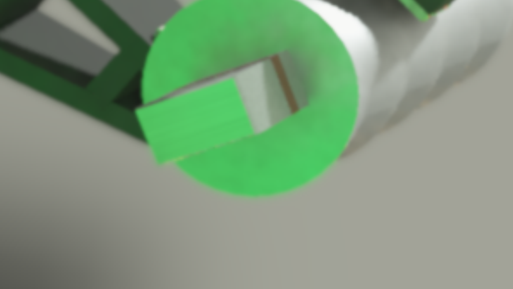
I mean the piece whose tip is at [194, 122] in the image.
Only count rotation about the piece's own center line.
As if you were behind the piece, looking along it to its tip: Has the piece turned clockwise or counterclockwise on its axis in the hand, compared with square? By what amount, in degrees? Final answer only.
Counterclockwise, 26°
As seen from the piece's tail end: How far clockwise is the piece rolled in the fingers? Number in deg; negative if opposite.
-26
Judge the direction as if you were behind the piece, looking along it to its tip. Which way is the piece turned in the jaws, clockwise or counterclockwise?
Counterclockwise
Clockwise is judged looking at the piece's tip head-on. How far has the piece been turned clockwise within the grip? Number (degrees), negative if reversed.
26
